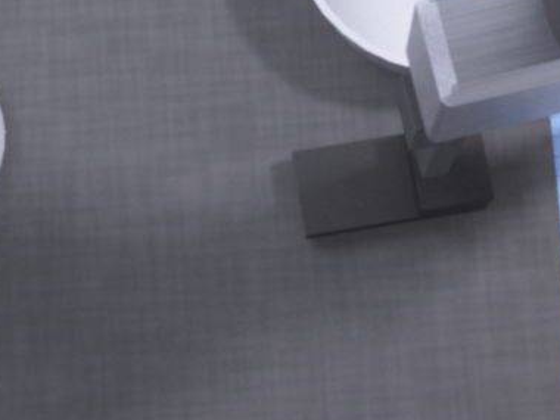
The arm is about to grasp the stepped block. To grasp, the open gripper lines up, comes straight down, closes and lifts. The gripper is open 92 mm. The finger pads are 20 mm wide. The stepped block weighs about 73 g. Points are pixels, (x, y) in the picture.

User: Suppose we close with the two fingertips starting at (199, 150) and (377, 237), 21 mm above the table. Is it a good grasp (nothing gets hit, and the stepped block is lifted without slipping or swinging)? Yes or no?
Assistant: No
